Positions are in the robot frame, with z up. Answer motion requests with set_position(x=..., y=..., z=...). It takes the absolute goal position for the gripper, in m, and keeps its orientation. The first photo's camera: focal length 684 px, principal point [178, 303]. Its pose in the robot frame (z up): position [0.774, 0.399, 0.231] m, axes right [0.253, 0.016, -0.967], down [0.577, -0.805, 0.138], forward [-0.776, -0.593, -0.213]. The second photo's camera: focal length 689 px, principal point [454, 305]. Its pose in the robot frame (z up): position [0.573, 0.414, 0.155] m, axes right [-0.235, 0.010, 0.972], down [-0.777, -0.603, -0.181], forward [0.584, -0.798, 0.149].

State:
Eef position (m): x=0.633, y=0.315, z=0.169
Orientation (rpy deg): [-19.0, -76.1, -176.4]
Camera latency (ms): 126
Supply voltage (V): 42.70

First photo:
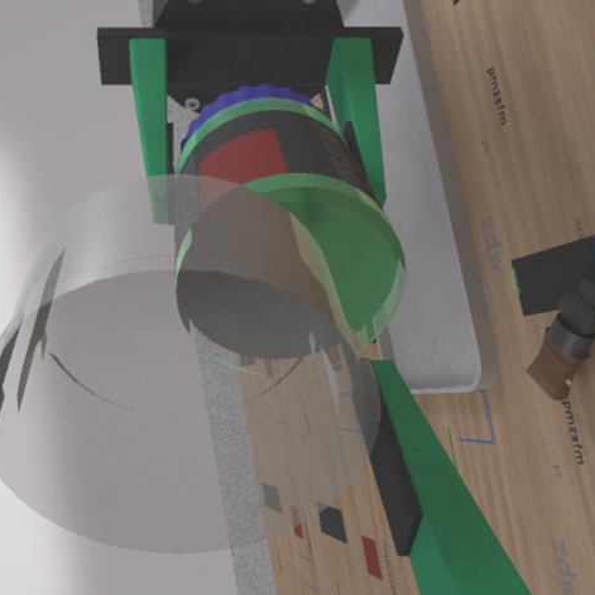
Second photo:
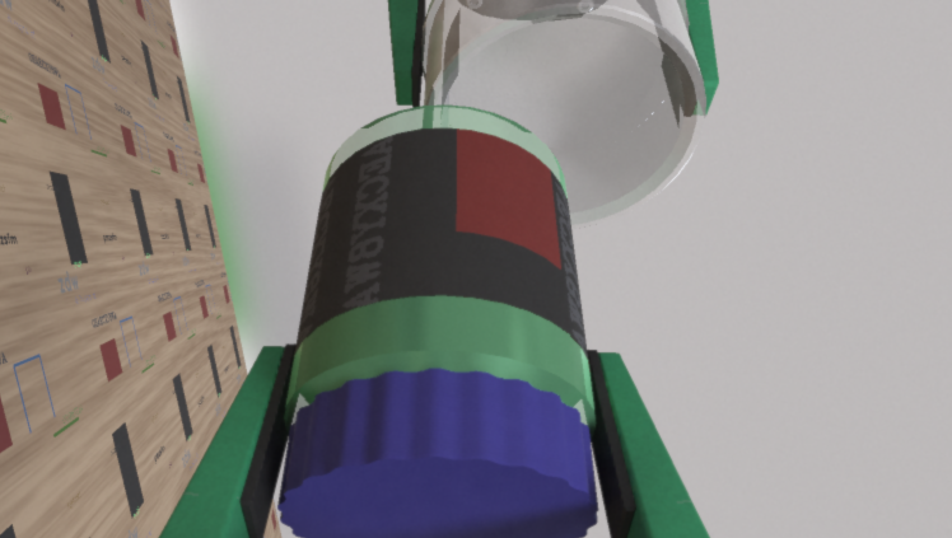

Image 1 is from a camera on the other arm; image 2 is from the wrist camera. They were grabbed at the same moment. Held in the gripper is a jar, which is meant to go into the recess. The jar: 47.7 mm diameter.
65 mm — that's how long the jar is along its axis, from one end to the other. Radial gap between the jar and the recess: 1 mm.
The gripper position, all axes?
x=0.633, y=0.315, z=0.169
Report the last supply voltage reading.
42.70 V
